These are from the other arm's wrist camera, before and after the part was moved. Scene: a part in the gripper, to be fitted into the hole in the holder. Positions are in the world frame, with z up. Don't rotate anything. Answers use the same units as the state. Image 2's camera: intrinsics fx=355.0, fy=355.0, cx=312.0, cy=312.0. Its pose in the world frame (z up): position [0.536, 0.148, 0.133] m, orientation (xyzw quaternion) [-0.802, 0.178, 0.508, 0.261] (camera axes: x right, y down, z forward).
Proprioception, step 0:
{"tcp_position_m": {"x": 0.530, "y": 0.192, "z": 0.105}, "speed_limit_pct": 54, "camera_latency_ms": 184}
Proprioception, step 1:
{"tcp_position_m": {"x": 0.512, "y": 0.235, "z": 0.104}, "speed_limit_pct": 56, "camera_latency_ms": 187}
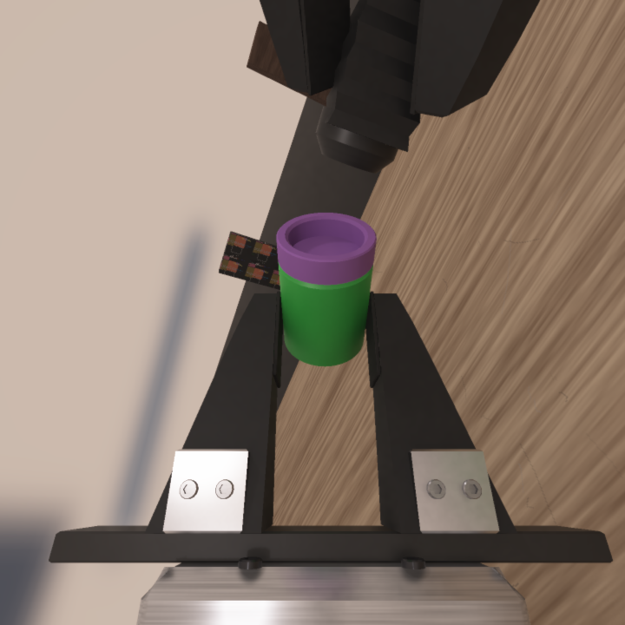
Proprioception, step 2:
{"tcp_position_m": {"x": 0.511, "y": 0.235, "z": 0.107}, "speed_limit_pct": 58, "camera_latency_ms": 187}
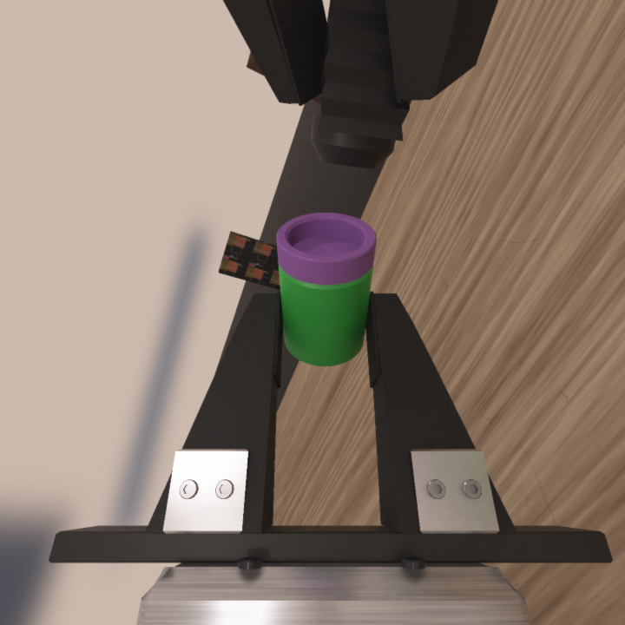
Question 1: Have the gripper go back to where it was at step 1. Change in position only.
{"x": 0.001, "y": 0.000, "z": -0.003}
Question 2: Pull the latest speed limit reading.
58%
